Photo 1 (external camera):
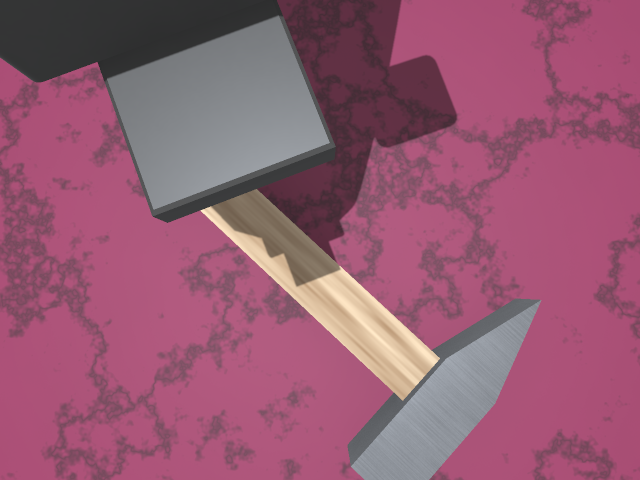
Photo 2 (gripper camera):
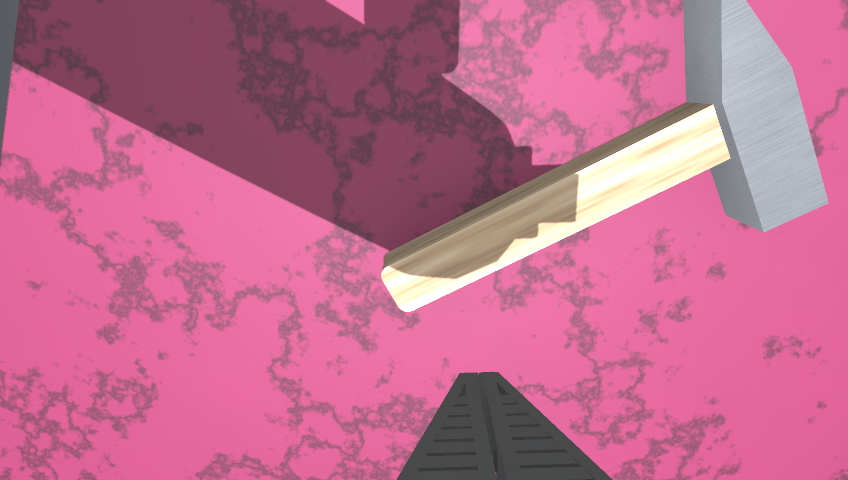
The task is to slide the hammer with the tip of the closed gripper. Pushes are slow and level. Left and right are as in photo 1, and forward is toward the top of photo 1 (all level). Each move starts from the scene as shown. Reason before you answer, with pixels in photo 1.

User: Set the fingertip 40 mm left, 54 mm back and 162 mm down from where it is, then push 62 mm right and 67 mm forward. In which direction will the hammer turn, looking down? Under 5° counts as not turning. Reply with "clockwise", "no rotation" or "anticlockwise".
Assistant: Center of mass: [422, 390]
Path: [197, 269] to [309, 152]
Looking along the push, its line passes 132 mm left of the center of mass.
Pushing on the left turns it clockwise.
Answer: clockwise

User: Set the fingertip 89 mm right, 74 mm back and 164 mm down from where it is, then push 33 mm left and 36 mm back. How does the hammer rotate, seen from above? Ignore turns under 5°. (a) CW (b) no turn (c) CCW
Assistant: Center of mass: [422, 390]
Path: [430, 305] to [372, 370]
Looking along the push, its line passes 24 mm right of the center of mass.
Pushing on the right turns it counterclockwise.
Answer: c
